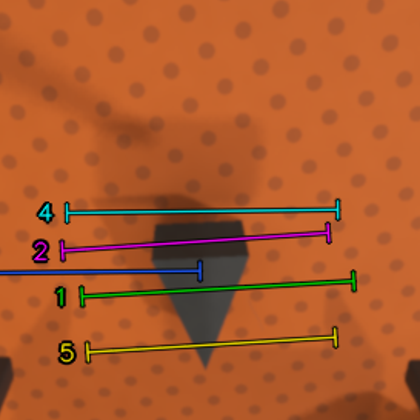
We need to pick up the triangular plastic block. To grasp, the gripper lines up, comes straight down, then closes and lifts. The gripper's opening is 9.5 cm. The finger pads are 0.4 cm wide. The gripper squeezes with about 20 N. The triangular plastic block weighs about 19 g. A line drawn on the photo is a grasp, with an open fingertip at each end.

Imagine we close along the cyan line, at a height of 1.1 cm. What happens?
The fingers miss it, and close on air.
